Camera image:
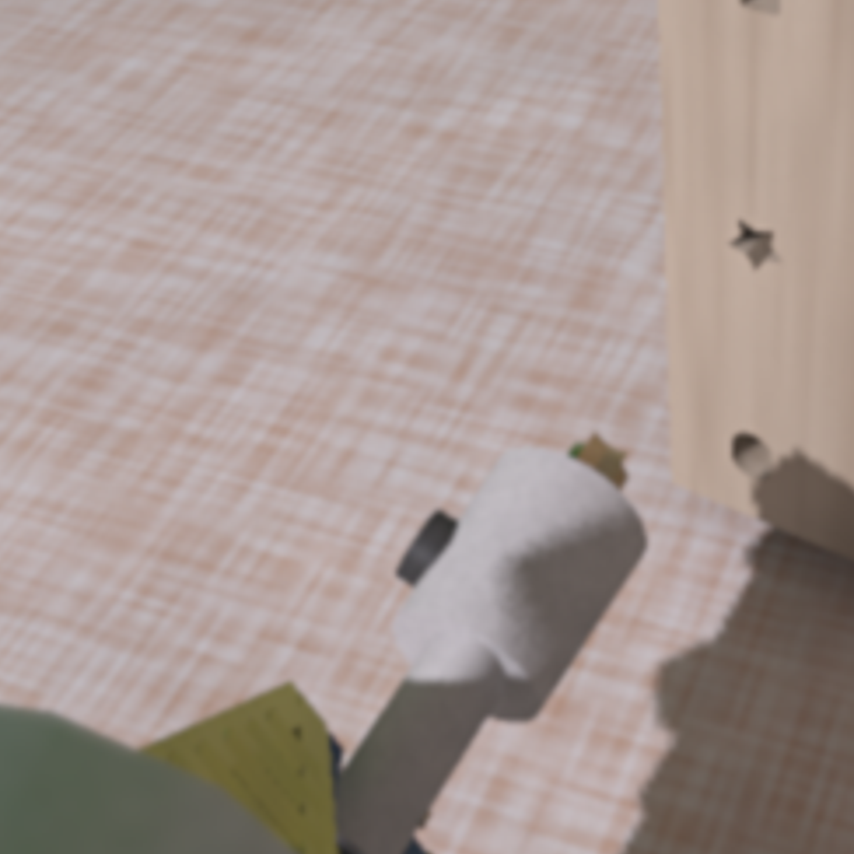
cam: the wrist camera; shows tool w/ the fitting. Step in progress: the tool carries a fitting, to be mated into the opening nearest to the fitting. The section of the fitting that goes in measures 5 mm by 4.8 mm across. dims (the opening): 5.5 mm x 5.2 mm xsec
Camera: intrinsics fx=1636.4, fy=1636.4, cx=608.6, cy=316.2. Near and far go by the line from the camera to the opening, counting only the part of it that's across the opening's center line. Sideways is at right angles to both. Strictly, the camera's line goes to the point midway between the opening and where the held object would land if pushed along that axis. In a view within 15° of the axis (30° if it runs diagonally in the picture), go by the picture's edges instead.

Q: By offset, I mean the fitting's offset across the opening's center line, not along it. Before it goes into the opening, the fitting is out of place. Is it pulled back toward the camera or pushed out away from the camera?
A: Pushed out
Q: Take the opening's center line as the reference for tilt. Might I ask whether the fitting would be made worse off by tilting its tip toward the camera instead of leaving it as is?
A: Yes
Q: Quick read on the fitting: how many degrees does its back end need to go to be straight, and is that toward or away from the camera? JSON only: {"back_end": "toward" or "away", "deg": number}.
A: {"back_end": "toward", "deg": 4}
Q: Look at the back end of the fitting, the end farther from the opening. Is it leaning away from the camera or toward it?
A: Away
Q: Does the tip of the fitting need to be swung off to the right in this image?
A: Yes.
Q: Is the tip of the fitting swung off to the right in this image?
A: No.
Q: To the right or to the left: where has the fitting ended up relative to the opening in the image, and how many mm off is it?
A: To the right, 1.7 mm
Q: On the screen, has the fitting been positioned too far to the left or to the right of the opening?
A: It has been positioned too far to the right.
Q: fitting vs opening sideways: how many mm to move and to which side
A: 1.7 mm, left
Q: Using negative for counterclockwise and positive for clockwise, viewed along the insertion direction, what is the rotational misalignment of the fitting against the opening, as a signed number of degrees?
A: +22°
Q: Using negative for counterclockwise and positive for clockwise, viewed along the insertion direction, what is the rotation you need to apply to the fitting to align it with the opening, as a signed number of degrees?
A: -22°
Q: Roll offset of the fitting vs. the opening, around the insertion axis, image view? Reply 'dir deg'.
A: cw 22
